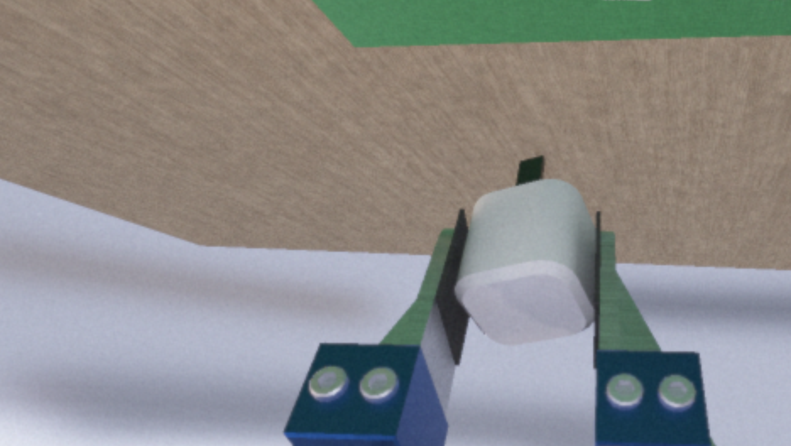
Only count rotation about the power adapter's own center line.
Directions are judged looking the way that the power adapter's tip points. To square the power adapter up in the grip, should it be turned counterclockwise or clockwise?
clockwise
